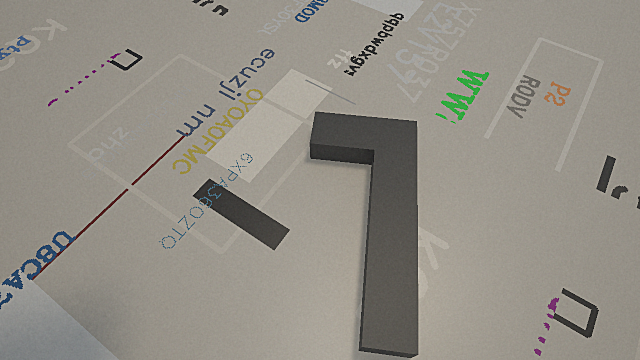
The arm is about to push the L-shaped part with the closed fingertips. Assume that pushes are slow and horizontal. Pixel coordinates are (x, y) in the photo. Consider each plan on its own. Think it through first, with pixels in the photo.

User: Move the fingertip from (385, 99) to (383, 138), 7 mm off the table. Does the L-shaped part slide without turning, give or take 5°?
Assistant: Center of mass: (379, 200)
The line of the push goes through the center of mass.
That leaves almost no lever to turn it.
Answer: Yes

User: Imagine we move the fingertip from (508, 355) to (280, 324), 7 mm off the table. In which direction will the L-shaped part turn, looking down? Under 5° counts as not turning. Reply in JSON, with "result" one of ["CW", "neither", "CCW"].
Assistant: Center of mass: (379, 200)
Looking along the push, its line passes 59 mm left of the center of mass.
Pushing on the left turns it clockwise.
Answer: {"result": "CW"}

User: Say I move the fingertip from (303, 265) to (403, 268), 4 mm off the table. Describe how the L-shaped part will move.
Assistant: Center of mass: (379, 200)
Looking along the push, its line passes 31 mm right of the center of mass.
Pushing on the right turns it counterclockwise.
Answer: It slides, and turns counterclockwise by about 25° (seen from above).

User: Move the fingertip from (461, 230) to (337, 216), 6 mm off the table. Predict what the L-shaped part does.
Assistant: Center of mass: (379, 200)
Looking along the push, its line passes 10 mm left of the center of mass.
Pushing on the left turns it clockwise.
Answer: It slides, and turns clockwise by about 35° (seen from above).

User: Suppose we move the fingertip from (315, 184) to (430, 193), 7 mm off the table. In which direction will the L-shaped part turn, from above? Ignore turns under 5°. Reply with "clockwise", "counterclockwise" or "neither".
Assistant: Center of mass: (379, 200)
Looking along the push, its line passes 6 mm left of the center of mass.
Pushing on the left turns it clockwise.
Answer: clockwise

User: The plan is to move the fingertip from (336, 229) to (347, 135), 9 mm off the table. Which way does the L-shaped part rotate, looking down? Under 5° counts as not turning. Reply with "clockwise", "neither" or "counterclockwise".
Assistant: Center of mass: (379, 200)
Looking along the push, its line passes 18 mm left of the center of mass.
Pushing on the left turns it clockwise.
Answer: clockwise
